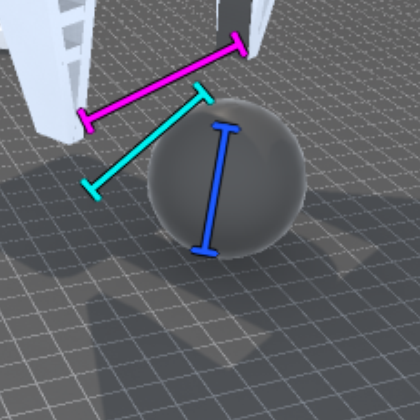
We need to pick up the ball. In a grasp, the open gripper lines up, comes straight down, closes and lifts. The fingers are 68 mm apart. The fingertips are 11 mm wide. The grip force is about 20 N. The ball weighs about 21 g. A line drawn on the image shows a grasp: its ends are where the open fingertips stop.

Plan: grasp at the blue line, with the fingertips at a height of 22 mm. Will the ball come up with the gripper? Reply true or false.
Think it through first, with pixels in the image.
Open fingertips: (204, 251) and (226, 127)
Way in: clear.
The fingers overlap it by 18 mm from their tips.
Width at the pads: 40 mm
Once gripped, the pads press on it about 10° from head-on.
Weight: about 21 g
Center of mass: (226, 178), 2 mm horizontally from the middle of where it's gripped
The pads can hold that.
Answer: true
